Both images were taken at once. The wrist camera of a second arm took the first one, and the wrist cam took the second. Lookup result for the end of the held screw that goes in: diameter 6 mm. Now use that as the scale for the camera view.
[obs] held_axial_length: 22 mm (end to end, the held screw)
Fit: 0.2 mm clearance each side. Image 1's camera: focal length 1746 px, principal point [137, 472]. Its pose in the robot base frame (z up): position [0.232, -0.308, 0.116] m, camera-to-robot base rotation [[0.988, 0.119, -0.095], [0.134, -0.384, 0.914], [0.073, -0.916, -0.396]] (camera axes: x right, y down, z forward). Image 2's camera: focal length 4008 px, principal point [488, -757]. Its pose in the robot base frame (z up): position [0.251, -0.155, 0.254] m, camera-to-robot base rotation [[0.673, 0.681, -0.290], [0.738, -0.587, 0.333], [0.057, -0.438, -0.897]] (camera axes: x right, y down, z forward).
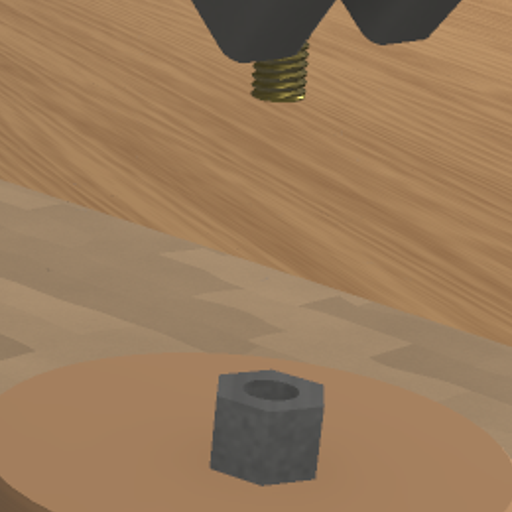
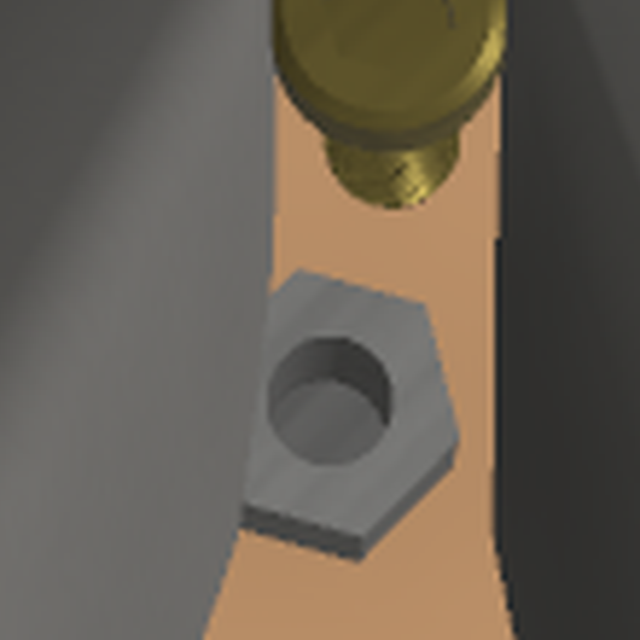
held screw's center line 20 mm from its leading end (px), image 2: [388, 19]
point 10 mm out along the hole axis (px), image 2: [334, 363]
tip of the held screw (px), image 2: [392, 142]
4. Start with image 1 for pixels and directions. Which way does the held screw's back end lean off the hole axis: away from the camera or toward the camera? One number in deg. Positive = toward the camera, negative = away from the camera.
2
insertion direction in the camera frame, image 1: [-0.07, 0.92, 0.40]
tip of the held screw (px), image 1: [278, 96]
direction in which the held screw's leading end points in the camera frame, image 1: [-0.04, 0.91, 0.42]
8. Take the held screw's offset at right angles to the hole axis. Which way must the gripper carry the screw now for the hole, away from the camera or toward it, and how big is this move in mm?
Toward the camera, 5.3 mm.
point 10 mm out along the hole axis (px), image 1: [280, 303]
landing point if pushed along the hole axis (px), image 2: [370, 288]
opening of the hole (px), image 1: [270, 390]
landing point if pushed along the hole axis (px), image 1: [249, 371]
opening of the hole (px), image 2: [329, 400]
